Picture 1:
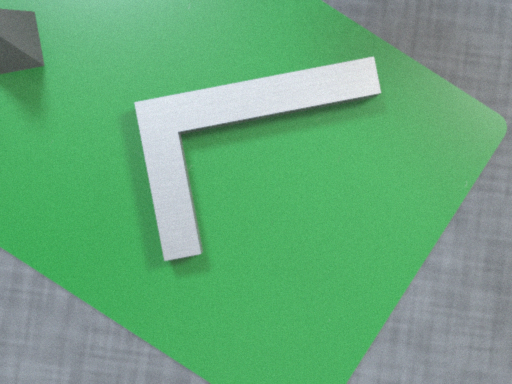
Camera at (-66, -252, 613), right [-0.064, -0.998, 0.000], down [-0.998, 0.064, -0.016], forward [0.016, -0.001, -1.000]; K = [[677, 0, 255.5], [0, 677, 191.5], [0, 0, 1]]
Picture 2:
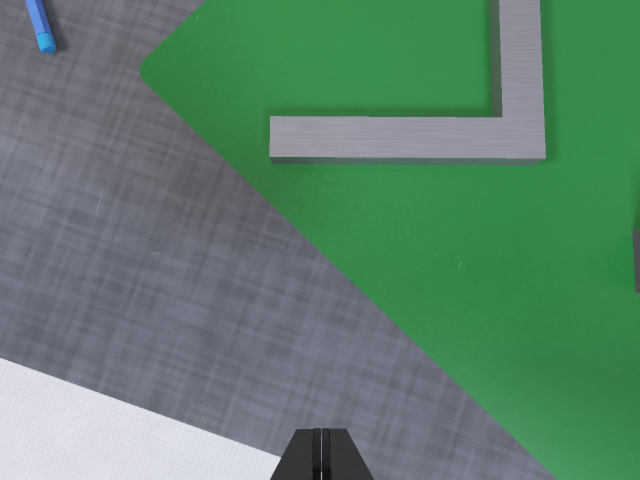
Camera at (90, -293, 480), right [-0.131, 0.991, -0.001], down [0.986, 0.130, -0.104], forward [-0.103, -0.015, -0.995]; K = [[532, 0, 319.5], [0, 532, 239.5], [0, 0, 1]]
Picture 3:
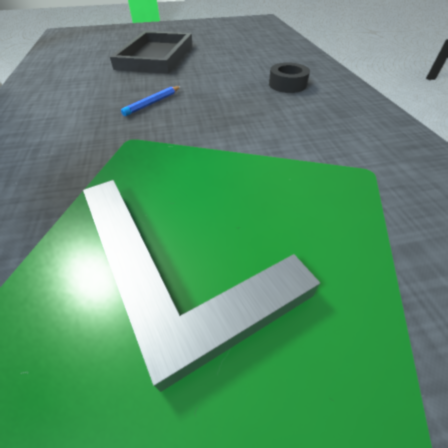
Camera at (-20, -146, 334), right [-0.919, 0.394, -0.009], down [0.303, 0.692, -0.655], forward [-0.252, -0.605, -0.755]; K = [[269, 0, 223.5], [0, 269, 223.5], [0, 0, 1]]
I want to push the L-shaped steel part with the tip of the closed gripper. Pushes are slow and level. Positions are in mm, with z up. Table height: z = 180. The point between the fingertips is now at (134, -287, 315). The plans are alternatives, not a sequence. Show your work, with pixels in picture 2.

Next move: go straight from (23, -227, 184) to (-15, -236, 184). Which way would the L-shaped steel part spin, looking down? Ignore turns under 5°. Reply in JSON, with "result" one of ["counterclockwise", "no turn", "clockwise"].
Center of mass: (442, 112)
Path: (452, 193) to (443, 125)
The line of the push goes through the center of mass.
That leaves almost no lever to turn it.
Answer: {"result": "no turn"}

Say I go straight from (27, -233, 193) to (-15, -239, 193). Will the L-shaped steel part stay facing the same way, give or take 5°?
Center of mass: (442, 112)
Path: (443, 195) to (441, 120)
Looking along the push, its line passes 2 mm left of the center of mass.
That leaves almost no lever to turn it.
Answer: Yes

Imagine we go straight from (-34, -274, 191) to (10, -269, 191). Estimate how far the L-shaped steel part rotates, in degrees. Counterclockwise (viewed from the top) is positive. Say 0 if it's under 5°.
Center of mass: (442, 112)
Path: (382, 81) to (382, 158)
Looking along the push, its line passes 34 mm right of the center of mass.
Pushing on the right turns it counterclockwise.
Answer: 21

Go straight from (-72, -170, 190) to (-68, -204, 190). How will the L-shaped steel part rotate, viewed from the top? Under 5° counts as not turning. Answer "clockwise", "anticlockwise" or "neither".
Center of mass: (442, 112)
Path: (572, 40) to (511, 39)
Looking along the push, its line passes 43 mm right of the center of mass.
Pushing on the right turns it counterclockwise.
Answer: anticlockwise

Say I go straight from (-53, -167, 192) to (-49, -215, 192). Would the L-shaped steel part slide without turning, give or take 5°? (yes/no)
Center of mass: (442, 112)
Path: (576, 70) to (490, 67)
Looking along the push, its line passes 26 mm right of the center of mass.
Pushing on the right turns it counterclockwise.
Answer: no
